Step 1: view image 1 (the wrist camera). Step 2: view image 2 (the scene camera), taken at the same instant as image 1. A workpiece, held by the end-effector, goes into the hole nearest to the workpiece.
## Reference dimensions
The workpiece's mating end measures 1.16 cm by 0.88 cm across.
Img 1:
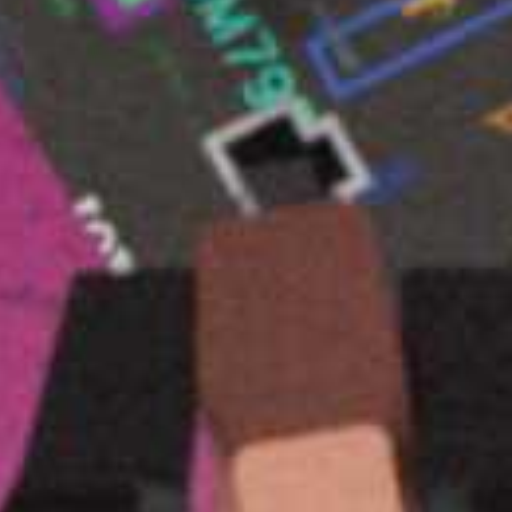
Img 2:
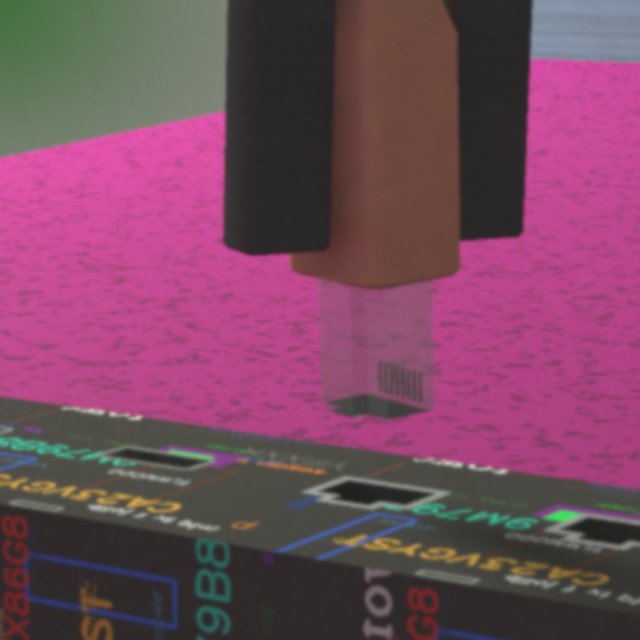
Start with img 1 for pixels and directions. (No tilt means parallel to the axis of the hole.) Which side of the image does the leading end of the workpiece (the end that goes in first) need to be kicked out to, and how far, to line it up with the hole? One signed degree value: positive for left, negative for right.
-2.1°
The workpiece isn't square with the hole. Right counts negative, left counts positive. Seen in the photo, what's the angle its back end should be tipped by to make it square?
2.1°
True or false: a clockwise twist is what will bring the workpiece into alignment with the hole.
False
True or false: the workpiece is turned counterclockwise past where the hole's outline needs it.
False
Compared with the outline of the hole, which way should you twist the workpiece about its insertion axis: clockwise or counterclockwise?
Twist it counterclockwise.
